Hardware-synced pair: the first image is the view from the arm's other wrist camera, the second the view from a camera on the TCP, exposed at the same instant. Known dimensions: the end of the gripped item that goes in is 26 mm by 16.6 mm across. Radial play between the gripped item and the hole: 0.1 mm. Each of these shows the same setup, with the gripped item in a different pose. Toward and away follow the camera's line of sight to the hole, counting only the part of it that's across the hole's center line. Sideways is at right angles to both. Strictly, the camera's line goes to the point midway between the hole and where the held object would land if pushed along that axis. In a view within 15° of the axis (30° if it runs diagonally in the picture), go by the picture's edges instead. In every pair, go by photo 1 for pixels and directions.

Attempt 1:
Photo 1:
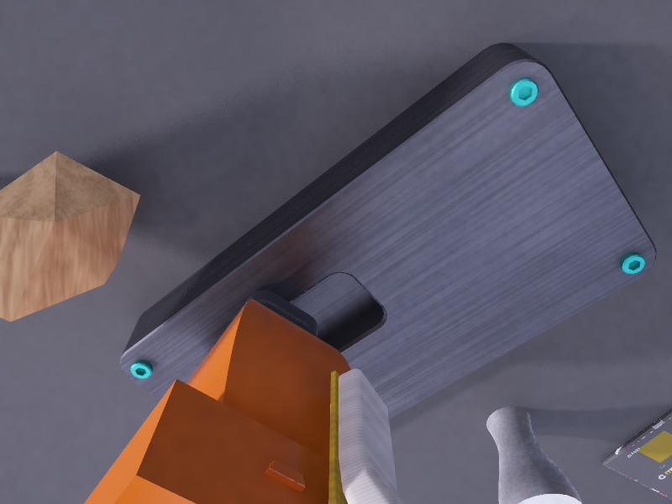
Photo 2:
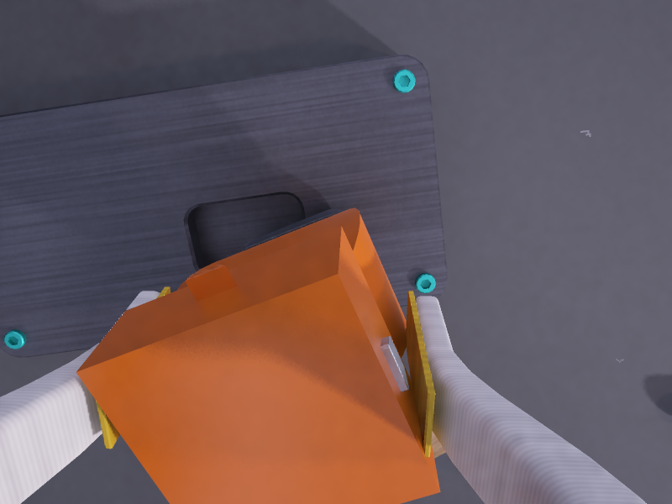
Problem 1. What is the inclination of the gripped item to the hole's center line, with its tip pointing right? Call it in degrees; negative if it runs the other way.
2

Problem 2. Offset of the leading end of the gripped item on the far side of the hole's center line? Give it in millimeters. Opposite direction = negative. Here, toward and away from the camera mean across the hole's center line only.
5

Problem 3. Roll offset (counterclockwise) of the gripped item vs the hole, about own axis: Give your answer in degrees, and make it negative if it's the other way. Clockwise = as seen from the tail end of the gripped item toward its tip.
15

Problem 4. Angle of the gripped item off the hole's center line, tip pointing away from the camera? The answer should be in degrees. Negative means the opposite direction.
6

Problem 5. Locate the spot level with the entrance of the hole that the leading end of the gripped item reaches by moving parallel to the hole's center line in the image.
(260, 338)

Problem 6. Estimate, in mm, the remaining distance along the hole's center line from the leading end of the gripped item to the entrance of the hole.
2 mm

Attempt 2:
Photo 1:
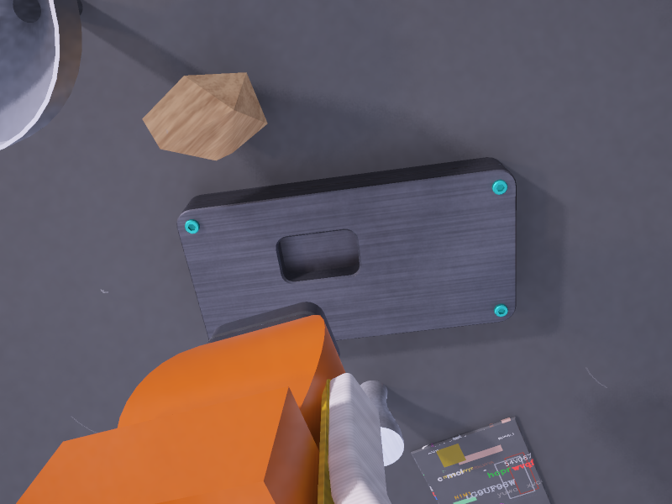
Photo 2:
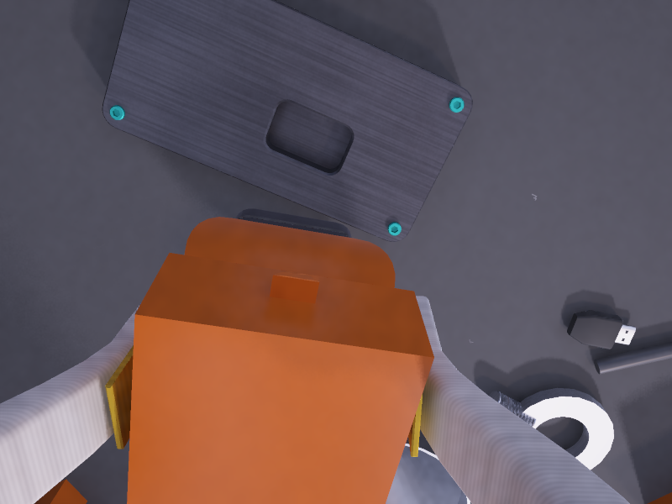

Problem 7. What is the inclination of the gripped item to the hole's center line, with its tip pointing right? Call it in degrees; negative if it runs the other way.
5

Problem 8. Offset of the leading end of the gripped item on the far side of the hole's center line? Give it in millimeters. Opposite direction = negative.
-10

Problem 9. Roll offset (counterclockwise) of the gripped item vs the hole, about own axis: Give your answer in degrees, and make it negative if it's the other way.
12

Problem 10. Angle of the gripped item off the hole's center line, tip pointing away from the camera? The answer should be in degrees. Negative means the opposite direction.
1

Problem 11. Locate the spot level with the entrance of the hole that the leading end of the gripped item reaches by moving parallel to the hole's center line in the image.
(296, 228)

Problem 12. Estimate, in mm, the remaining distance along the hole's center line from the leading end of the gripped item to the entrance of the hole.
64 mm

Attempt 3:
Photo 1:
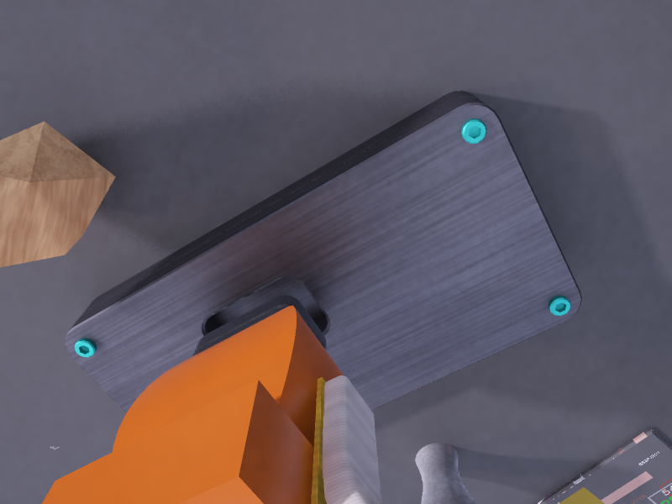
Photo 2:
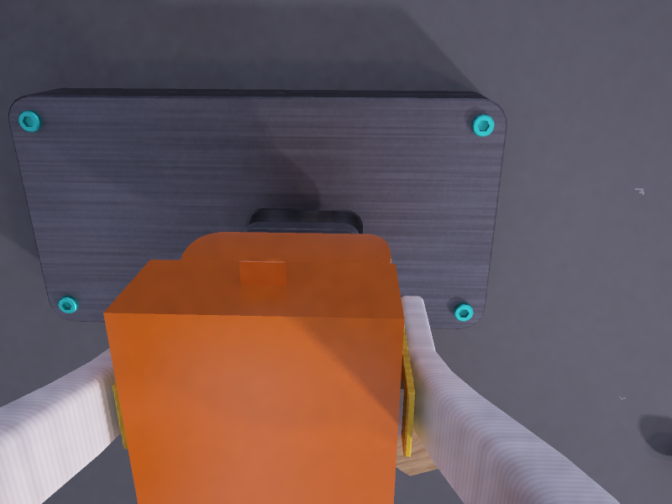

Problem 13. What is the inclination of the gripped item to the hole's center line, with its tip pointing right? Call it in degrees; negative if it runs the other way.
0

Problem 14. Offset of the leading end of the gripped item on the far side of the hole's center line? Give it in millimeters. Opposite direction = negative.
0

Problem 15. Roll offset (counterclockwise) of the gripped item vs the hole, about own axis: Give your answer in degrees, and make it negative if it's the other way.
0

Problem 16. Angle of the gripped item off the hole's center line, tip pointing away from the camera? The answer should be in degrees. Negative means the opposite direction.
0

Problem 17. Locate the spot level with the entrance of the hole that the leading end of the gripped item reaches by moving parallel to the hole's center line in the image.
(265, 326)

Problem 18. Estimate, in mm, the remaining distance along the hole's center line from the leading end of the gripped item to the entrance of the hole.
6 mm

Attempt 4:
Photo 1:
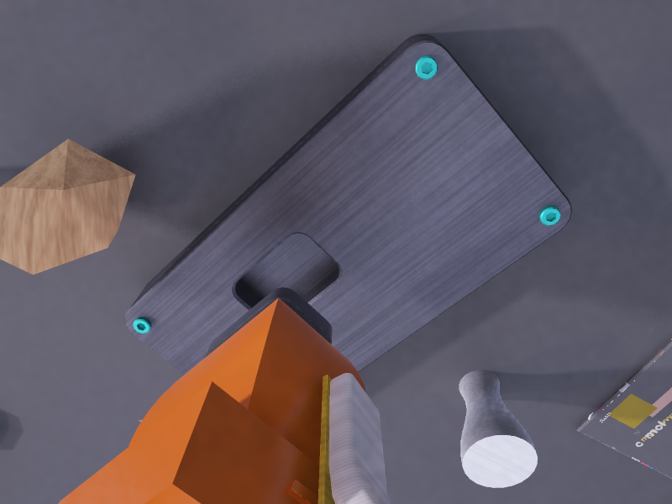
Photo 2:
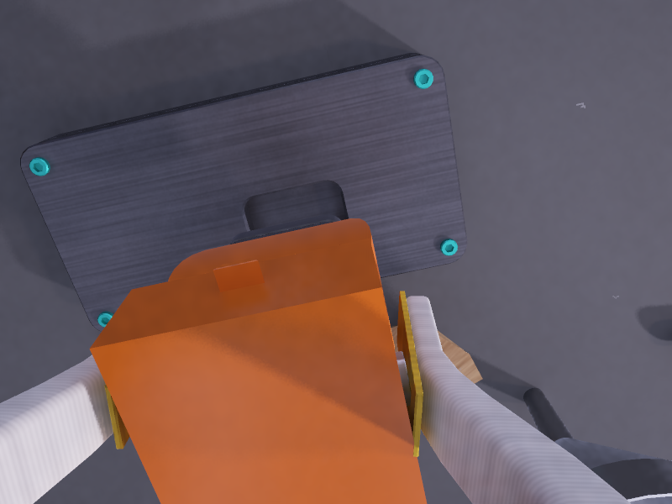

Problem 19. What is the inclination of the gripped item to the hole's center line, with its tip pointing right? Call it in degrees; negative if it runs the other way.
0

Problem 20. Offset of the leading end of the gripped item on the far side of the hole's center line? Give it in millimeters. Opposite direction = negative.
0

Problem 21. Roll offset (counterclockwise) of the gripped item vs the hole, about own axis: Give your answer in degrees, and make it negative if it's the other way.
0

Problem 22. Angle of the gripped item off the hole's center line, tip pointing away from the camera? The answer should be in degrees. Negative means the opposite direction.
0

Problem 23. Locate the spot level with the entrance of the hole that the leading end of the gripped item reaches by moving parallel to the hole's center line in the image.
(285, 281)

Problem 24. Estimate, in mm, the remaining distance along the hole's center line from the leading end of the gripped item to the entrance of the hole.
24 mm

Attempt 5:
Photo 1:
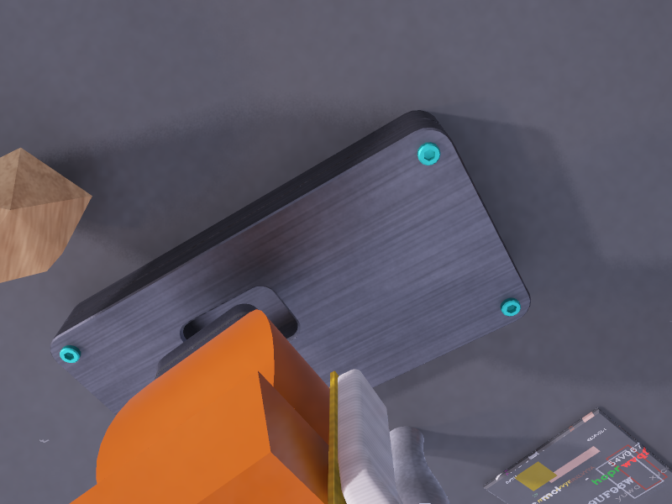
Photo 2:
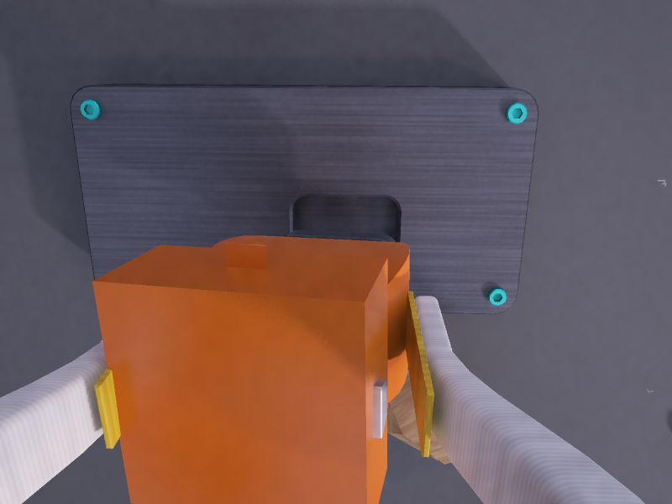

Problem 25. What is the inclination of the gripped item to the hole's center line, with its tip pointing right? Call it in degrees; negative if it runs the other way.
-9

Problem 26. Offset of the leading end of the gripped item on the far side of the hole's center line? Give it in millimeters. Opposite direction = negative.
-3

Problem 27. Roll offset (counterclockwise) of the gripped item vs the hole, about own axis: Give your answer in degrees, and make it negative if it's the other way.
2

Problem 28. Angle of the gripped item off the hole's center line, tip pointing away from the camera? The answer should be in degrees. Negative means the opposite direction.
9

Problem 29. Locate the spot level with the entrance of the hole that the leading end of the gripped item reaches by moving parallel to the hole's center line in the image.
(230, 318)

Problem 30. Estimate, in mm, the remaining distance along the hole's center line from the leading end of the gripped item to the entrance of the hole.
14 mm

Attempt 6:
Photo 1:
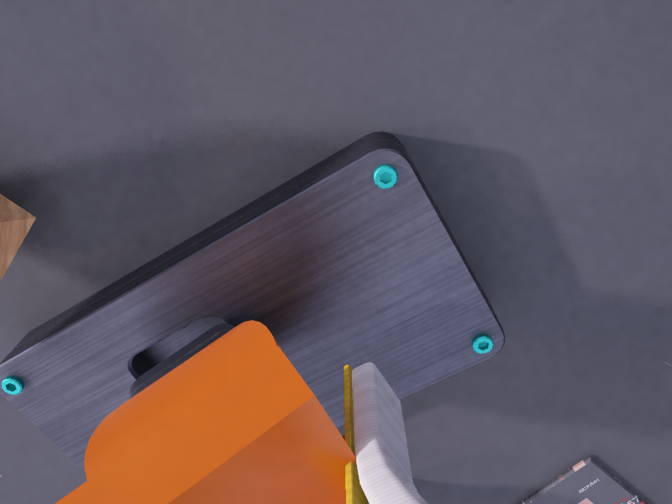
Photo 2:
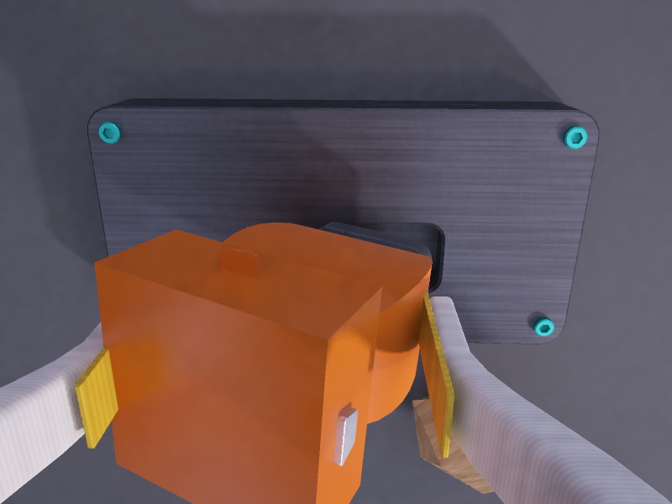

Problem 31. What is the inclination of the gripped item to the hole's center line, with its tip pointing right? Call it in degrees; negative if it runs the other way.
-16

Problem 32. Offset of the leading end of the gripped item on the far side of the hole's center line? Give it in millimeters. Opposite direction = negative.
-1

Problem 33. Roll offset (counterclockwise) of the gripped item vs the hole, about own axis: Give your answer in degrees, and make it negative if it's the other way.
-4

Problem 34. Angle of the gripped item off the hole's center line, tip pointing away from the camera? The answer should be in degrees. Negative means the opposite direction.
19

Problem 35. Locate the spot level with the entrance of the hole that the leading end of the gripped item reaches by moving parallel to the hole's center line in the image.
(202, 362)

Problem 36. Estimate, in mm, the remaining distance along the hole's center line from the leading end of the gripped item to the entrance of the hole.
5 mm
